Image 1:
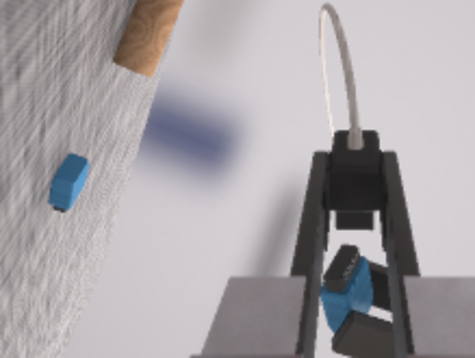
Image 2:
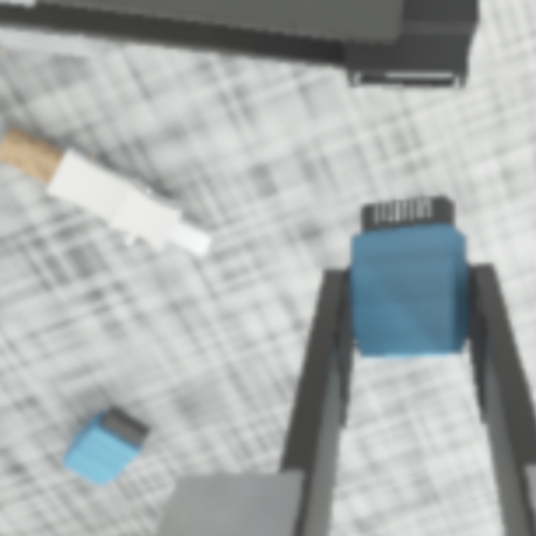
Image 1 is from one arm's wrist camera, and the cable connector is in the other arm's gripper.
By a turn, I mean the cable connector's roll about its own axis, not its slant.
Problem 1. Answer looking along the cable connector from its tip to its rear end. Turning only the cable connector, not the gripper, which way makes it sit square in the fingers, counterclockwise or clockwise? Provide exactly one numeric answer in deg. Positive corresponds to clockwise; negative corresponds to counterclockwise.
-21
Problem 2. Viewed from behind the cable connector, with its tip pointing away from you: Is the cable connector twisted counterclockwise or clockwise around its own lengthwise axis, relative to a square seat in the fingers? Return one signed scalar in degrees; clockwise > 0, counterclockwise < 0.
-21
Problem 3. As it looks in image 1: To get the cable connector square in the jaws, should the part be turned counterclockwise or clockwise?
counterclockwise
